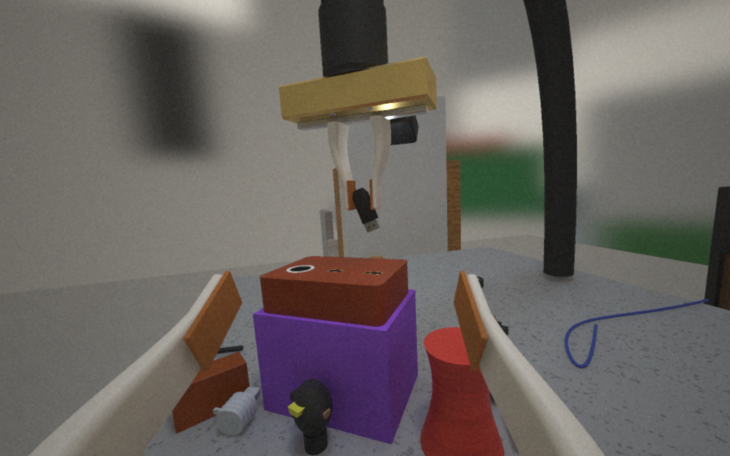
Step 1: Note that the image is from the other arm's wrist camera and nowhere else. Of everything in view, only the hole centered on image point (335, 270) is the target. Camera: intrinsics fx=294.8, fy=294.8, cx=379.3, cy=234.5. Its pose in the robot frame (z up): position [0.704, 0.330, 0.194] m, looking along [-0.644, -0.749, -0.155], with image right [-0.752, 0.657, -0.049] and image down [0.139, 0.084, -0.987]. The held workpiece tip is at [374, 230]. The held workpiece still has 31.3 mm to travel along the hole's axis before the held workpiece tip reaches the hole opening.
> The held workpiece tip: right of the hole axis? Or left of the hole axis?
right

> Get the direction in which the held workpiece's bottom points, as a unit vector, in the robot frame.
[-0.18, 0.29, -0.94]

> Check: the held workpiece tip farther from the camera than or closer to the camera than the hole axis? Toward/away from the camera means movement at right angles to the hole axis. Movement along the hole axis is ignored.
farther

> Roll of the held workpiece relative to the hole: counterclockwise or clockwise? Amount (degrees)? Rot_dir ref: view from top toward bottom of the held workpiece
Hard to tell from this view: probably between 32.0 deg clockwise and 0.0 deg. A closer look or another angle would help.

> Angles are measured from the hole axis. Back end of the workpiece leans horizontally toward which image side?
Left

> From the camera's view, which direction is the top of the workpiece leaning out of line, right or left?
Left

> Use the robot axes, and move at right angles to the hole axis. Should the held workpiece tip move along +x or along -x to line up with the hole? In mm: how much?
42.1 mm +x

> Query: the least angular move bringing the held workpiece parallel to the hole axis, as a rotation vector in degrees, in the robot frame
[-17, -11, 0]

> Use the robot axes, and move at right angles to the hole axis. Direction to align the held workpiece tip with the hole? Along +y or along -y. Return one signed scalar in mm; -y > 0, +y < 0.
5.8
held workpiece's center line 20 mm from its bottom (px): [366, 210]
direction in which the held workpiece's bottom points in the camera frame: [0.38, 0.93, 0.04]
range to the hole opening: 26.5 cm
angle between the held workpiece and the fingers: 20.2 deg
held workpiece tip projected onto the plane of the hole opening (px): [375, 262]
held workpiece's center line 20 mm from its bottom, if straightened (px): [373, 208]
